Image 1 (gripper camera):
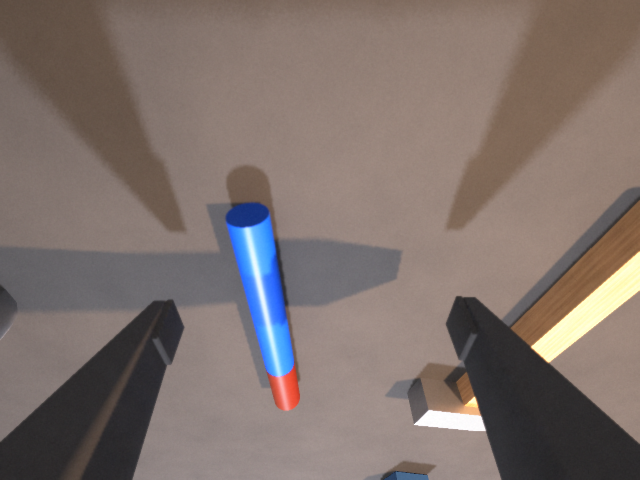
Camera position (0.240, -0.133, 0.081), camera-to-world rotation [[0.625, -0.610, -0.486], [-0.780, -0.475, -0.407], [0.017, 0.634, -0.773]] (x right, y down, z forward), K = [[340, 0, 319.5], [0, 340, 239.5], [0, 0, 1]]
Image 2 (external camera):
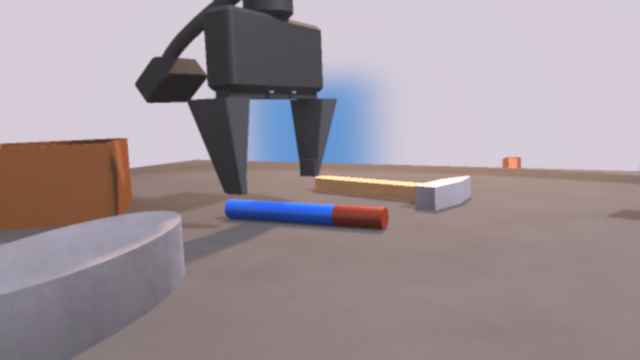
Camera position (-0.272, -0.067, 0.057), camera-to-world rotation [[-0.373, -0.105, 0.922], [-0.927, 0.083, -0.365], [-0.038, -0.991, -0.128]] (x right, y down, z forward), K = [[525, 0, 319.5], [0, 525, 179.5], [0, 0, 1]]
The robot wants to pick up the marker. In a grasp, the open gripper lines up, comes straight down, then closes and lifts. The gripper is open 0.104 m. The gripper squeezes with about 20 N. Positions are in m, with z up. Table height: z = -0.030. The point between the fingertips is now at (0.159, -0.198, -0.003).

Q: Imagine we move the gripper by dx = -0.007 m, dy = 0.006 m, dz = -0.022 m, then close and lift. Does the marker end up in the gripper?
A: Yes

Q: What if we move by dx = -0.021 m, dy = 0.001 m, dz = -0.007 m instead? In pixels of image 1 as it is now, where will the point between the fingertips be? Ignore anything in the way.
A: (284, 323)

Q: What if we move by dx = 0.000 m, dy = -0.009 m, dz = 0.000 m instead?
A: (332, 320)

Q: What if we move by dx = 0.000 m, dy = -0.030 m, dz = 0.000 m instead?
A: (371, 339)

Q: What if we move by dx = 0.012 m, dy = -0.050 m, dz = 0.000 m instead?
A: (425, 342)

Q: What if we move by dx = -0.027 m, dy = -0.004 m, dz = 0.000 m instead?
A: (284, 347)
